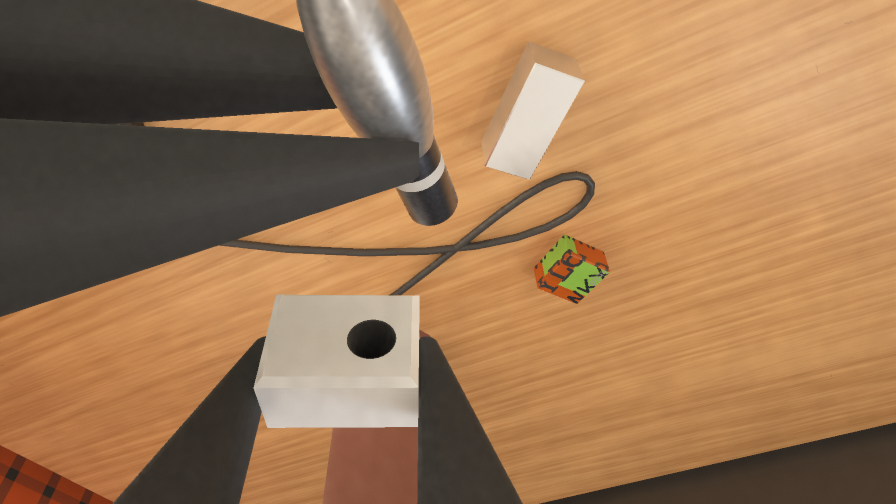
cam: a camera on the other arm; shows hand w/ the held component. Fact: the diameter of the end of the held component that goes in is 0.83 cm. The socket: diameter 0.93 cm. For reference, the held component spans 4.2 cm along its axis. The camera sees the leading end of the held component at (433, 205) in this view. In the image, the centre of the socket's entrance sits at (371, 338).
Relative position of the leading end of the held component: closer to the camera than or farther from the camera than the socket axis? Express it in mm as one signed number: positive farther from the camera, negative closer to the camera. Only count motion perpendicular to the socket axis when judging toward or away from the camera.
1.0
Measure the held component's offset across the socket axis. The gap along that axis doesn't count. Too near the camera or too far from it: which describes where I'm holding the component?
Too far from it.
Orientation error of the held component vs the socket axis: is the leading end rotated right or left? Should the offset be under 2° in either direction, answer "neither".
Right
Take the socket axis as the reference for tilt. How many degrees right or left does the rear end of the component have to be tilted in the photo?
17° right.
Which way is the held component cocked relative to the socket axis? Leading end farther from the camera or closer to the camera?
Farther
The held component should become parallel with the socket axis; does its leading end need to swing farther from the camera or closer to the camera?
Closer
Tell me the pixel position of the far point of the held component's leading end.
(430, 187)
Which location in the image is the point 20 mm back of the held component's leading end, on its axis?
(393, 116)
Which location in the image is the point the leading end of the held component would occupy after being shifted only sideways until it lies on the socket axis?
(360, 211)
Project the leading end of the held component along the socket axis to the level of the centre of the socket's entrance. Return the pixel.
(430, 332)
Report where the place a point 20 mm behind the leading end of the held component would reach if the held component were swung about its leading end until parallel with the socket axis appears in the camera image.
(436, 93)
